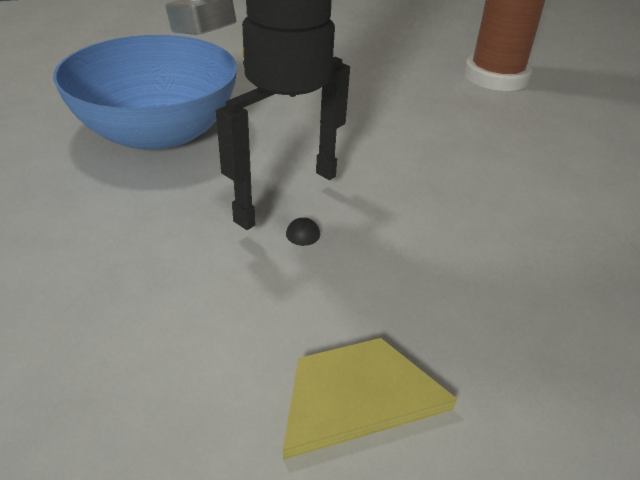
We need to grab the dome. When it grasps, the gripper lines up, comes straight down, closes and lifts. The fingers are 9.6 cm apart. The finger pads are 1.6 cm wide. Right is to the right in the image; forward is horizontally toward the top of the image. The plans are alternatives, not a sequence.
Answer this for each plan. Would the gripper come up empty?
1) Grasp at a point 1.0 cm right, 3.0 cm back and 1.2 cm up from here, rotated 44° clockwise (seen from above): Yes
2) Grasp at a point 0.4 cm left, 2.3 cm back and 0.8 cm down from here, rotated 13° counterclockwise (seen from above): Yes
